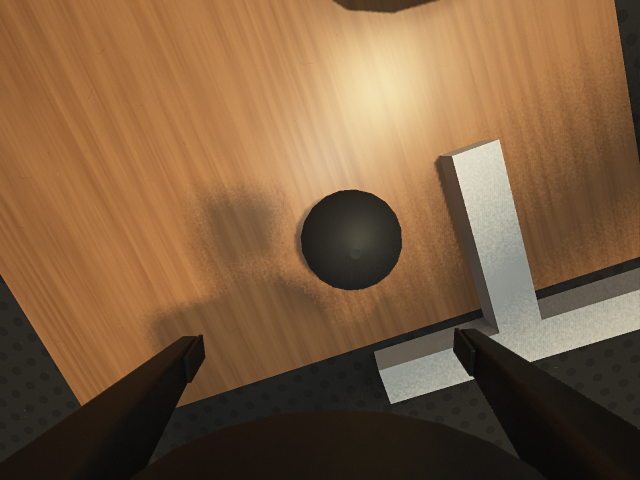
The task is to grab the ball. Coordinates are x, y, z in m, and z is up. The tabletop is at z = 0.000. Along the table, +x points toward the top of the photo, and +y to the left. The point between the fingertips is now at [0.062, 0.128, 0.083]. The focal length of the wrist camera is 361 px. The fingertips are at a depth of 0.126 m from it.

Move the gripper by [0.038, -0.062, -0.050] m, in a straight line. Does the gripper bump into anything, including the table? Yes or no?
Yes
